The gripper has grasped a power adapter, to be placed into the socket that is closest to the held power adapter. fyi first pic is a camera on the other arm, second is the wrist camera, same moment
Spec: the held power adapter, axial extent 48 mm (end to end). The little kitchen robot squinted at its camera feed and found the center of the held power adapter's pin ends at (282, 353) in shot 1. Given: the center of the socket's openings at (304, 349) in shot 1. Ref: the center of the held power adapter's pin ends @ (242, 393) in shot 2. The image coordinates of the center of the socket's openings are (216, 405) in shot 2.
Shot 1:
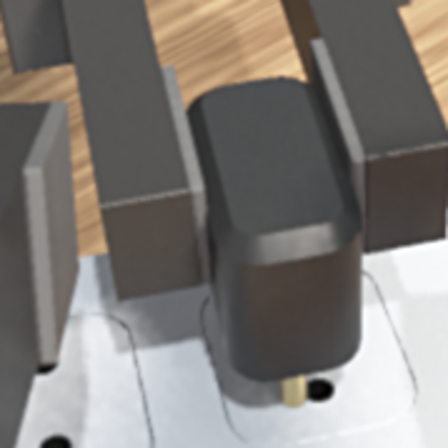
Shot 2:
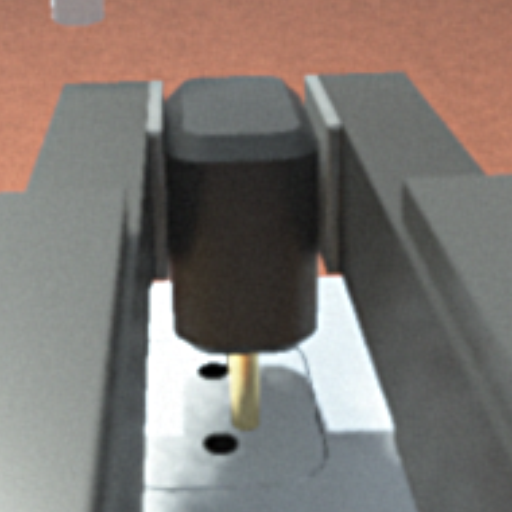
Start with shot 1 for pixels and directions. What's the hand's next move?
Tilt the power adapter's back end 6° to the far side, pivoting on its lower end. Shift the power adapter 3.8 mm right and 1.7 mm to the far side. Then guide it straight in.
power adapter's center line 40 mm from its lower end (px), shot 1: (271, 188)
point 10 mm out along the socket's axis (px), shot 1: (301, 307)
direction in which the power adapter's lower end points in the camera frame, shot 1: [0.06, 0.67, 0.74]
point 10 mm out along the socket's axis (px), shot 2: (216, 352)
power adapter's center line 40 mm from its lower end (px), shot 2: (237, 152)
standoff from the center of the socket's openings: 1.3 mm
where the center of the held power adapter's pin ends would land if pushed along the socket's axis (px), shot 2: (242, 400)
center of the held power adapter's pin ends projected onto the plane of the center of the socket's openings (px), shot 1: (282, 359)
